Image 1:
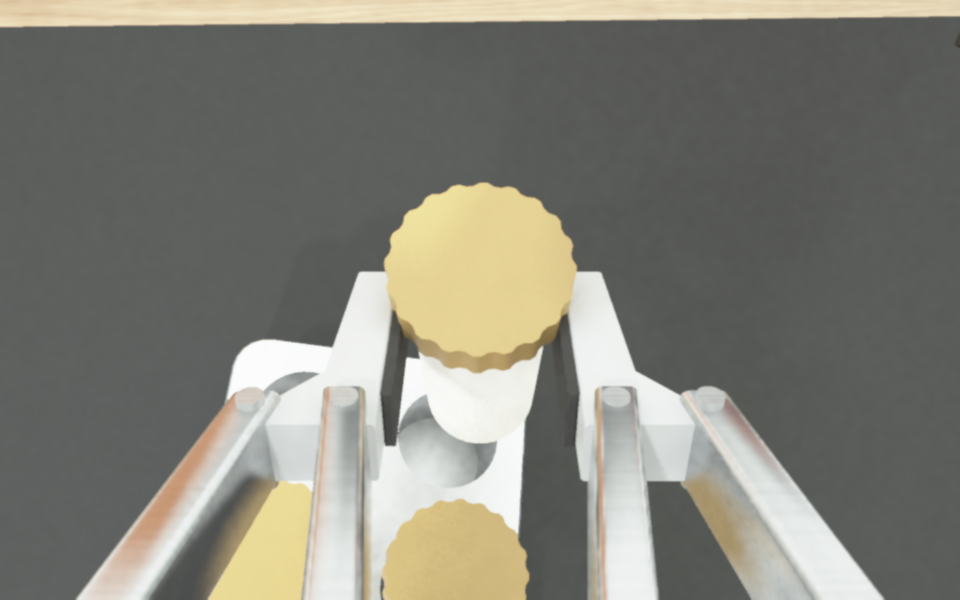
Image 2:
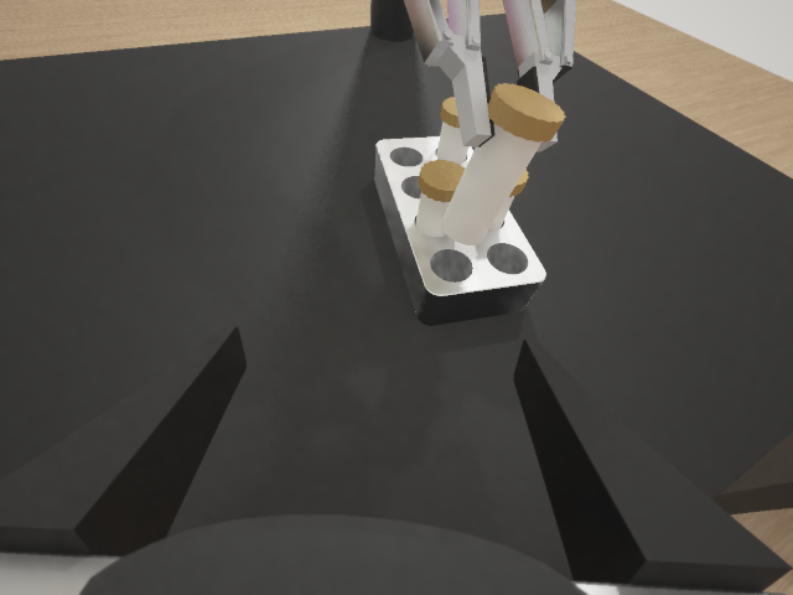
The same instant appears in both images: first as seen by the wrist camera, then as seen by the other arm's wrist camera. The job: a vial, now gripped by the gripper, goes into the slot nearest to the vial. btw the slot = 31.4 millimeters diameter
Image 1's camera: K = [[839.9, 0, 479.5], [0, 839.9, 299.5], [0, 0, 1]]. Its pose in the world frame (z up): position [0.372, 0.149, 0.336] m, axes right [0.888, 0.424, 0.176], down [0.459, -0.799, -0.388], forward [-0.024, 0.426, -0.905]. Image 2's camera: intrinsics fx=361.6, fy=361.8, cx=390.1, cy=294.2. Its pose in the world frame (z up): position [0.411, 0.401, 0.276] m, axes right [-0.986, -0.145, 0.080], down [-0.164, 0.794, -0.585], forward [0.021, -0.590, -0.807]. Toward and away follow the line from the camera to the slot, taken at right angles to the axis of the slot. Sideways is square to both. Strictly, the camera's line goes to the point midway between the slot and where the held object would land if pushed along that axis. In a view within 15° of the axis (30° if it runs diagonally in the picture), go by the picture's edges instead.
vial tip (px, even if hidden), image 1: [480, 392]
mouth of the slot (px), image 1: [448, 437]
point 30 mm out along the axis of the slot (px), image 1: [463, 411]
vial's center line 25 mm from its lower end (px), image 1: [480, 363]
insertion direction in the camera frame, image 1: [-0.18, 0.39, 0.90]
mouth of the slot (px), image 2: [451, 265]
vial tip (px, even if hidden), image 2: [461, 230]
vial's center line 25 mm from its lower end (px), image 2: [478, 198]
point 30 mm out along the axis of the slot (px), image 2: [461, 235]
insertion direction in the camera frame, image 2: [-0.08, 0.58, 0.81]
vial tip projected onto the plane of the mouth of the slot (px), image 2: [449, 269]
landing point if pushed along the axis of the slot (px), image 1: [458, 427]
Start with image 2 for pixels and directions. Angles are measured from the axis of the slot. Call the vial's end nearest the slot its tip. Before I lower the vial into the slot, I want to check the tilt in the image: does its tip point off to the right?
No
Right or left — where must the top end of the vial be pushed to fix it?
It must be pushed to the left.
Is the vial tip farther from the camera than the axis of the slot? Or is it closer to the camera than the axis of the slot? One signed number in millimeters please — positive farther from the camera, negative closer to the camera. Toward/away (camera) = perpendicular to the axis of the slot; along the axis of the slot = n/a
-4.6
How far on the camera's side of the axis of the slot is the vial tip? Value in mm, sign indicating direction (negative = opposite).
4.6
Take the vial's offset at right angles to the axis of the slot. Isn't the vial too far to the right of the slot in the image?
No
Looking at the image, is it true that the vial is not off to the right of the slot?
Yes
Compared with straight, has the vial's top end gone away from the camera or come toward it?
Away
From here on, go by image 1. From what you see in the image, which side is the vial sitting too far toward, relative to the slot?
The right
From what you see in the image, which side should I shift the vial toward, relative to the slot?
The left
